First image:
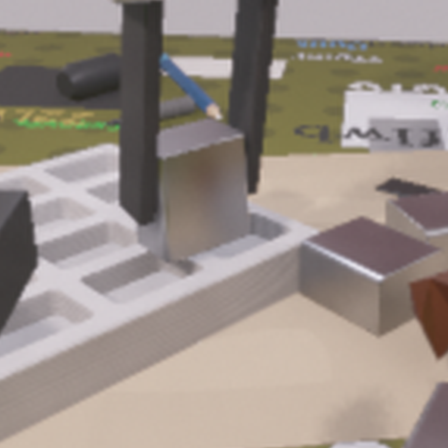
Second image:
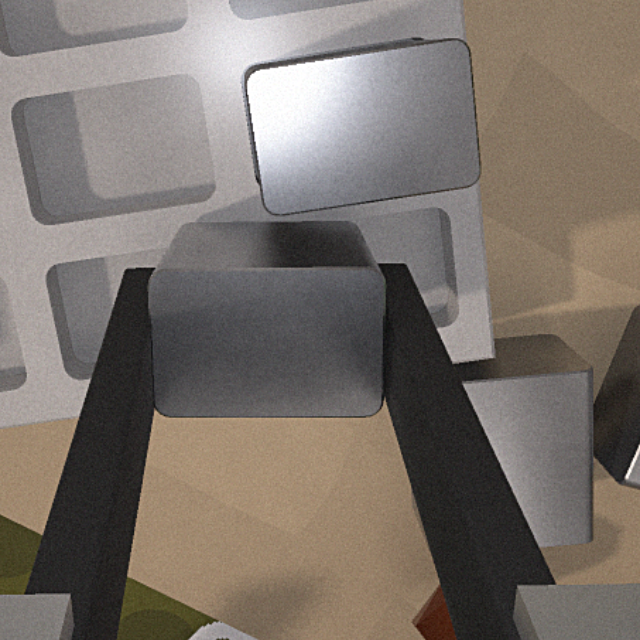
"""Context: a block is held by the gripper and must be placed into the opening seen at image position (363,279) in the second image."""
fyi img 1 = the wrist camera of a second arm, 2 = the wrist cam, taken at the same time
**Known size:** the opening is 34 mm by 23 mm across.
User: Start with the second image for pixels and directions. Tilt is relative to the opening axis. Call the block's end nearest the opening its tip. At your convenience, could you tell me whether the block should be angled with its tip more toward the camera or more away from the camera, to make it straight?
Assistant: Toward

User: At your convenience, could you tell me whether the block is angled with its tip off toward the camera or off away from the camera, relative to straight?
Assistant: Away

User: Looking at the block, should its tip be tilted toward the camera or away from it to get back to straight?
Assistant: toward

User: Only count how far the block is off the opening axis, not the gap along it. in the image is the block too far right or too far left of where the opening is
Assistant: too far left

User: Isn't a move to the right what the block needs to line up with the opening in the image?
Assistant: Yes

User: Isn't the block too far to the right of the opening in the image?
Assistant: No

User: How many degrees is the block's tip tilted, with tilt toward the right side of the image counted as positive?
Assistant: 1.9°

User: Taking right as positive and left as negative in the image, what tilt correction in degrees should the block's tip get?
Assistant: -1.9°

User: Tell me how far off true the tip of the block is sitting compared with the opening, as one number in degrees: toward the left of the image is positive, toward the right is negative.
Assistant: -1.9°

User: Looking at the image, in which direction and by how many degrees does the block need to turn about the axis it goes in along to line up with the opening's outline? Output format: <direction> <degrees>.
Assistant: counterclockwise 7.7

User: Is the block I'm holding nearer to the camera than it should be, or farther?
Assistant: It's nearer than it should be.
